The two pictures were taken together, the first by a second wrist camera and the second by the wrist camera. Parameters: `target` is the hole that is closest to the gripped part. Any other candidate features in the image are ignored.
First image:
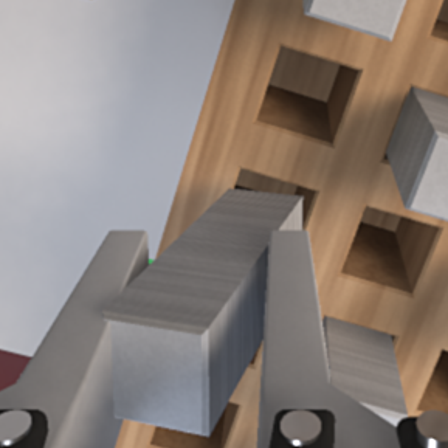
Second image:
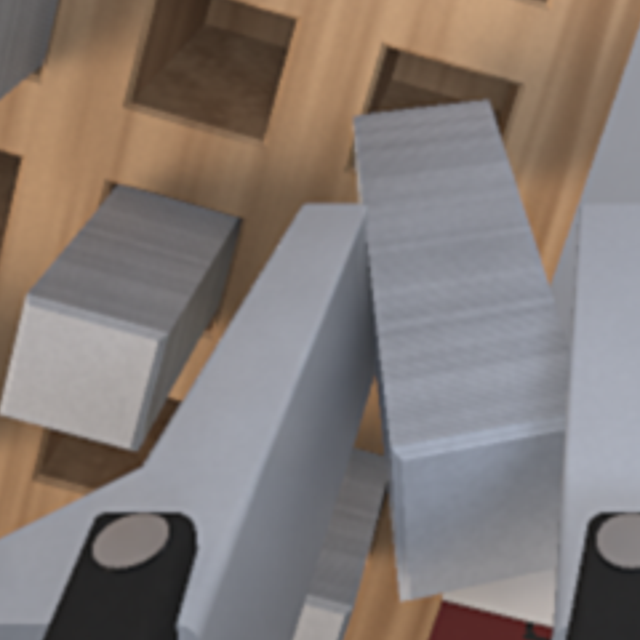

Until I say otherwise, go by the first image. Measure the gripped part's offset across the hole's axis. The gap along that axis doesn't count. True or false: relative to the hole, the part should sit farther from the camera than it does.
True
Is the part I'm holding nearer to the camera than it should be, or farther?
It's nearer than it should be.
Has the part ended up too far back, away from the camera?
No
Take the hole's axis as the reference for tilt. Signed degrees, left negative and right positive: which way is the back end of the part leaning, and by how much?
-15.3°
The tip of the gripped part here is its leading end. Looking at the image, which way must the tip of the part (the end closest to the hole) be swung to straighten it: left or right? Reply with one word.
left
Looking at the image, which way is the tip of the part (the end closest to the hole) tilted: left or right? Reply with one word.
right
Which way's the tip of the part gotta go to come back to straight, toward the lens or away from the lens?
Toward
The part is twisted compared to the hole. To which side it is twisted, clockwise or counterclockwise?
Counterclockwise
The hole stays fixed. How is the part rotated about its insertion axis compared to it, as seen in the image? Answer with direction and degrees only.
counterclockwise 17.9 degrees
